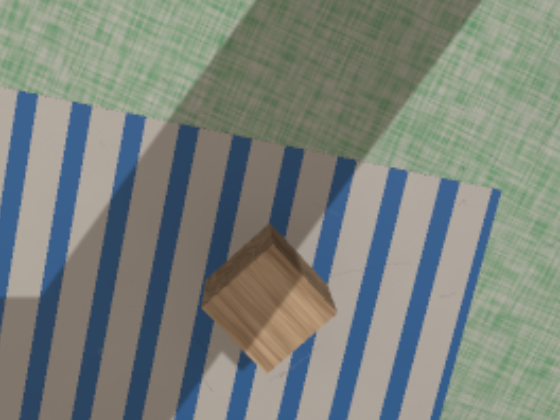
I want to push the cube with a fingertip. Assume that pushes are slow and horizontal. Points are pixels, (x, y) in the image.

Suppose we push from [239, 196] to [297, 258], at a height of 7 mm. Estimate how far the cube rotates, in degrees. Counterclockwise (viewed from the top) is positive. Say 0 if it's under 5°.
-42
